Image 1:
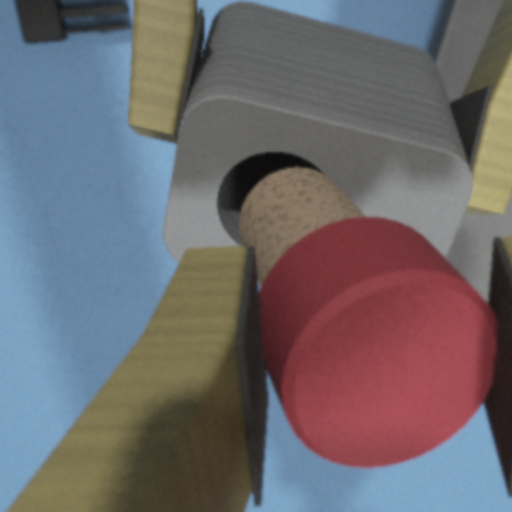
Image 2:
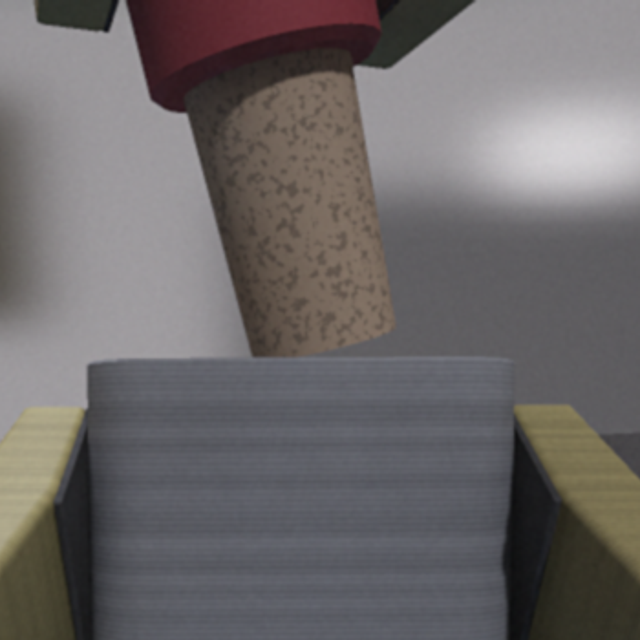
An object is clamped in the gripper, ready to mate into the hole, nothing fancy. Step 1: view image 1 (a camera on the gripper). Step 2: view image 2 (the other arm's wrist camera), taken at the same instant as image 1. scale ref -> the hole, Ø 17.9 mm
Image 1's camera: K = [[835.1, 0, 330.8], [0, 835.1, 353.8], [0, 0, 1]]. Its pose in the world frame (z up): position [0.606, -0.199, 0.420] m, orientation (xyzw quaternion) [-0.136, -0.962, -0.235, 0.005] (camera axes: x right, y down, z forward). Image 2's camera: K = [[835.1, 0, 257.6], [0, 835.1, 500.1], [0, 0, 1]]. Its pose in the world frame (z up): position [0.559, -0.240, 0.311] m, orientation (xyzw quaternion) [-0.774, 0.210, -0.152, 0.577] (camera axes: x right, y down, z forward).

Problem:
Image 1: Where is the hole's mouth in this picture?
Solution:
(276, 206)
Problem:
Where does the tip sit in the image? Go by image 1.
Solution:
(293, 221)
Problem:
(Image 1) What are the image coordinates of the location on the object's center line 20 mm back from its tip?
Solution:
(332, 280)
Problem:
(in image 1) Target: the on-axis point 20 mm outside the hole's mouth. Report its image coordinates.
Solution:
(271, 281)
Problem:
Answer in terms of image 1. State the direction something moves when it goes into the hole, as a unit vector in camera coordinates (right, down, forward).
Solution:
[-0.02, -0.63, 0.78]
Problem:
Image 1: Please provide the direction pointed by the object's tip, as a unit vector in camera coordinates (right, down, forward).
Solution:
[-0.28, -0.51, 0.81]
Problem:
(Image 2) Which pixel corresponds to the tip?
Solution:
(323, 343)
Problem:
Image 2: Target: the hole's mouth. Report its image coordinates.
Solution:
(348, 369)
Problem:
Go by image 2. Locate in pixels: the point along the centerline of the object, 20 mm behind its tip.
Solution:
(283, 159)
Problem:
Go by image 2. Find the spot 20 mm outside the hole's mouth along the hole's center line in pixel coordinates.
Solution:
(349, 187)
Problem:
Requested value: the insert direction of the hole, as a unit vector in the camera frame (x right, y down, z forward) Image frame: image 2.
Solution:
[0.00, 1.00, 0.08]
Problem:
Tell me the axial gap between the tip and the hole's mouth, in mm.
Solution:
2.9
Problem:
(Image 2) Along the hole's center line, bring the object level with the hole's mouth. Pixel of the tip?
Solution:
(323, 369)
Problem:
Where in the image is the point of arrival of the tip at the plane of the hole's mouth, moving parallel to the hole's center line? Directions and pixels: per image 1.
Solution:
(294, 212)
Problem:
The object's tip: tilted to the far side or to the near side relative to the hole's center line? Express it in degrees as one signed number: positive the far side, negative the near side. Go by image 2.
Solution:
+12
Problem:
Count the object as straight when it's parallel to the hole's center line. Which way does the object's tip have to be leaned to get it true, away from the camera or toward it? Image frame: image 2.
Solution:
Toward
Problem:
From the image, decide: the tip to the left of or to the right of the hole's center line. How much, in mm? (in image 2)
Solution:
2.8 mm left
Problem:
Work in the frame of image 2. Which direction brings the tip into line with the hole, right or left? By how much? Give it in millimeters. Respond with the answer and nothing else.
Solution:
2.8 mm right
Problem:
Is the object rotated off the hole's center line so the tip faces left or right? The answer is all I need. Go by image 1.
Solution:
Left
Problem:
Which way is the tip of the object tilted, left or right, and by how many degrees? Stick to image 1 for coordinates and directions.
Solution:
Left, 15 degrees
